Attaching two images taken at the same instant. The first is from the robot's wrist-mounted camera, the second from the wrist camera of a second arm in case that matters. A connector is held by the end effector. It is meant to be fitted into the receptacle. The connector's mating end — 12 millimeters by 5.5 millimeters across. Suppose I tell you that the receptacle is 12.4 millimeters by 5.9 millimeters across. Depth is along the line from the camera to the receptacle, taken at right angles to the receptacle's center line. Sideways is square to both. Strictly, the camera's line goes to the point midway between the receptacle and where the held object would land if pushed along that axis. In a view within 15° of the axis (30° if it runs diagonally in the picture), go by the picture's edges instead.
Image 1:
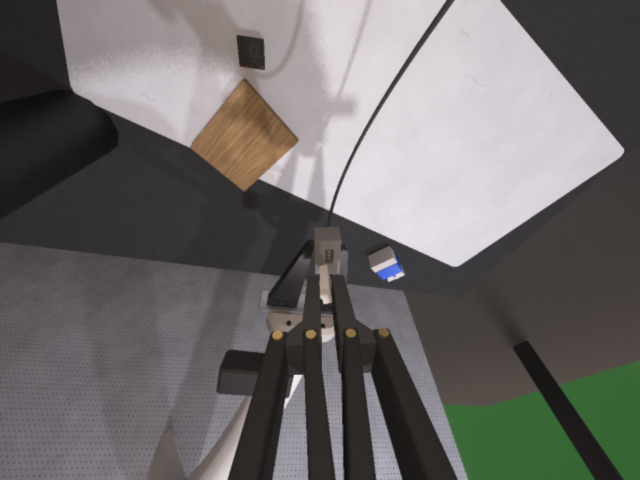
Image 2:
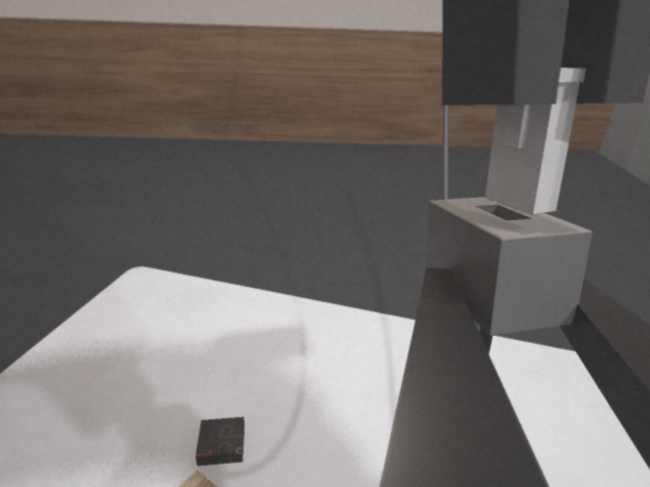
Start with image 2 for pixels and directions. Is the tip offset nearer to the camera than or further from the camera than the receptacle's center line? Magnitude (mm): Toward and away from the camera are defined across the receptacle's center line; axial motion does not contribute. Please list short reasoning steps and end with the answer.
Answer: Image 2: tip at [518, 205], receptacle at [501, 212]
Image 1: tip at [324, 271], receptacle at [329, 256]
Let g be the gap along the axis, d the offset away from image 2's camera, and s the offset to the right in image 2
s ≈ 2.9 mm
In image 2 it looks 1.5 mm out along the axis: 0.97 g + 0.24 d = 1.5
In image 1 it looks 10.1 mm out along the axis: 0.59 g - 0.61 d + 0.53 s = 10.1
Solving: g = 4.1 mm, d = -10.1 mm
=> Nearer, 10.1 mm

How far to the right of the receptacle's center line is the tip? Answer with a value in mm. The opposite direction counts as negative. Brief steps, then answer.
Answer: Tip at [518, 205], receptacle at [501, 212]
Gap along the axis ≈ 4.1 mm
Pushed straight in, it lands at [515, 226]
Its miss has a component of 15.5 px to the right
Scale that way ≈ 5.28 px/mm
Offset = 15.5 / 5.28 = 2.9 mm
=> 2.9

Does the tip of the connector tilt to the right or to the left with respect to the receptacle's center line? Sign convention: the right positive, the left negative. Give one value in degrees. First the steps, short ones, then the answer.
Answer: Tip at [518, 205]
10 mm back along its center line: [527, 151]
If it were straight, that would be at [525, 151]
The difference has a component of 1.4 px to the right
At about 5.96 px/mm, that's 1.4 / 5.96 = 0.2 mm
Its rear end leans asin(0.2 / 10) = 1° that way, so its tip points to the left
=> -1

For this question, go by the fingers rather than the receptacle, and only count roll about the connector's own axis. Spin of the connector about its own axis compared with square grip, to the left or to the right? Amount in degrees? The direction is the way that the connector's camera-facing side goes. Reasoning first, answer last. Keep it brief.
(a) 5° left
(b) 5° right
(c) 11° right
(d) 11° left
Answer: Across its tip, its midline runs from [495, 197] to [544, 213]
Square in the fingers, that would run from [500, 197] to [538, 214]
So it's rolled about 11° to the right
=> c

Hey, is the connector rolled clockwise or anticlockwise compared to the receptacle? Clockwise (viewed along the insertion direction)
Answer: Anticlockwise

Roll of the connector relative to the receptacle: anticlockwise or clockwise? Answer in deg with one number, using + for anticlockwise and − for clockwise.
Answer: 11
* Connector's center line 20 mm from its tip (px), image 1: [326, 291]
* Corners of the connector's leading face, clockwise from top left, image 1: [319, 265], [326, 264], [329, 276], [322, 277]
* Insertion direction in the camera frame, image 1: [-0.03, -0.53, 0.85]
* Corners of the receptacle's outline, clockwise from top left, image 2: [474, 206], [498, 204], [532, 218], [506, 220]
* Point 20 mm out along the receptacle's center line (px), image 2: [513, 114]
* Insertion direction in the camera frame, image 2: [0.01, 0.94, 0.33]
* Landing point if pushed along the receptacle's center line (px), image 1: [324, 267]
